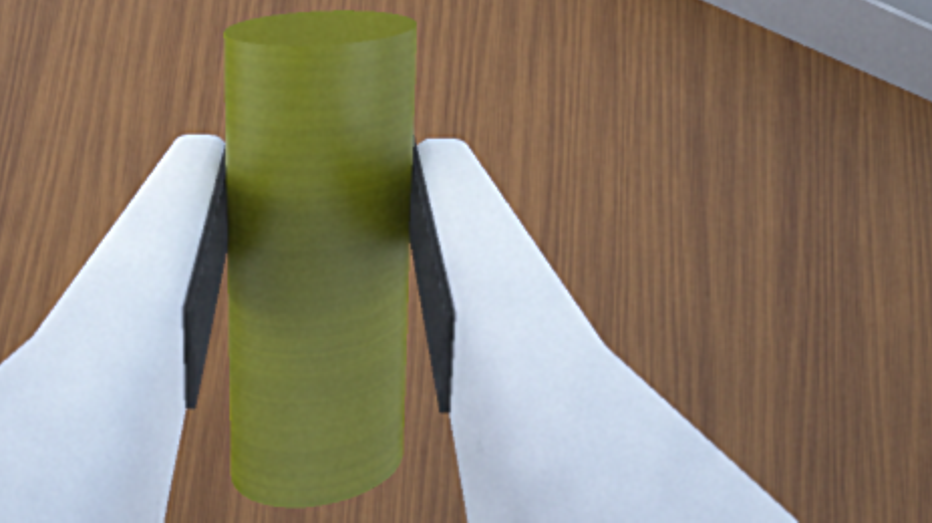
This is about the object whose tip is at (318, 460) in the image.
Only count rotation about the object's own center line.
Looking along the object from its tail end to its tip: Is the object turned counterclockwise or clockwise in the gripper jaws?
counterclockwise
